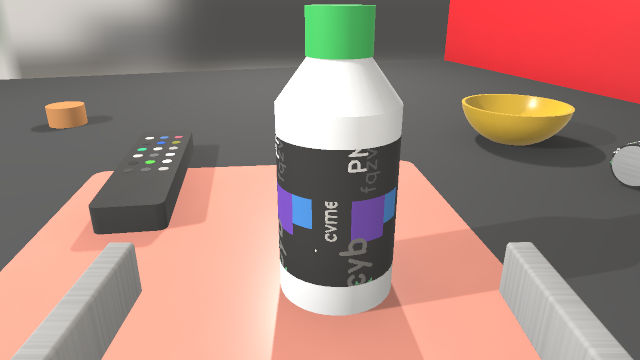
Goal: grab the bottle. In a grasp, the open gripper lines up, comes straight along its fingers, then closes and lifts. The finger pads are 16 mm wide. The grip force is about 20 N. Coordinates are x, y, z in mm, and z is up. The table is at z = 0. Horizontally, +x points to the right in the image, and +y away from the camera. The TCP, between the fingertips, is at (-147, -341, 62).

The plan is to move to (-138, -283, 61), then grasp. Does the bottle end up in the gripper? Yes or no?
No
